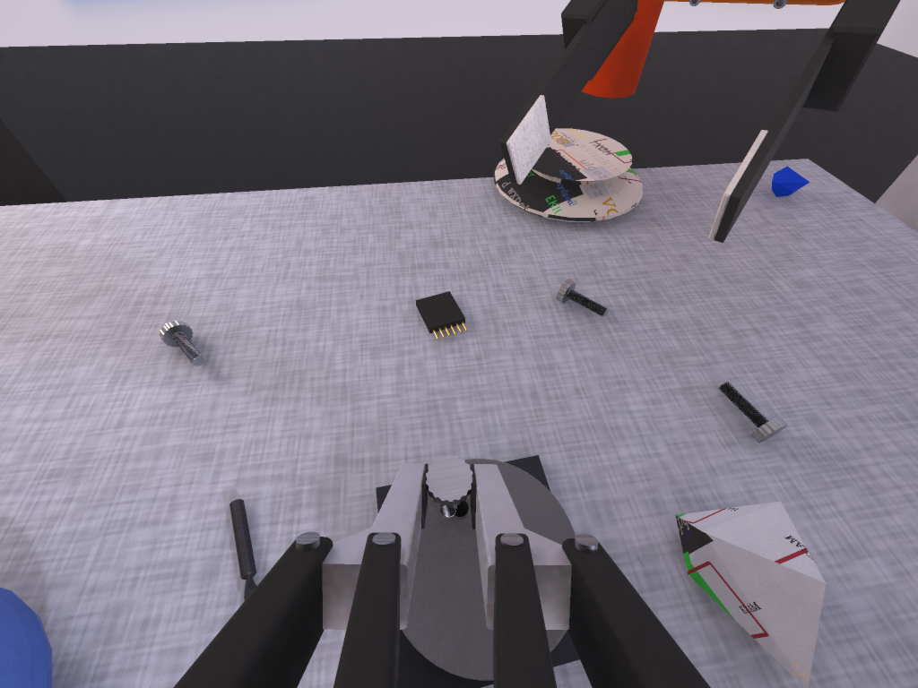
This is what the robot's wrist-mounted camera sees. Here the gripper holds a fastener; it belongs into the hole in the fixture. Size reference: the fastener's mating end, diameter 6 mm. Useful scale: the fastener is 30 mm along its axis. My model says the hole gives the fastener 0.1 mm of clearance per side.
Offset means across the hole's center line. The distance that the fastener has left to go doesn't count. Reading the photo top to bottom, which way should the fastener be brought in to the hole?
Toward the top
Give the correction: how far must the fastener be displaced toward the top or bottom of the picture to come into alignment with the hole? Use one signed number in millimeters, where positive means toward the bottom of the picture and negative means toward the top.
-1 mm
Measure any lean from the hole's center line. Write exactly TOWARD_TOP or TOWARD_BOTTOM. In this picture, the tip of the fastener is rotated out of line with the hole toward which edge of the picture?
TOWARD_BOTTOM
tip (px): (448, 509)
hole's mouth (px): (460, 507)
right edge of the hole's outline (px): (468, 507)
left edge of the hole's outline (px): (451, 507)
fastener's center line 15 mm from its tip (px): (448, 494)
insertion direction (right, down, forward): [-0.03, 0.58, 0.81]
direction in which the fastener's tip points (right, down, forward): [-0.04, 0.63, 0.77]
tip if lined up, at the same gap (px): (460, 506)
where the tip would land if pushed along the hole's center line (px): (448, 510)
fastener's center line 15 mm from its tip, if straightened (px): (448, 497)
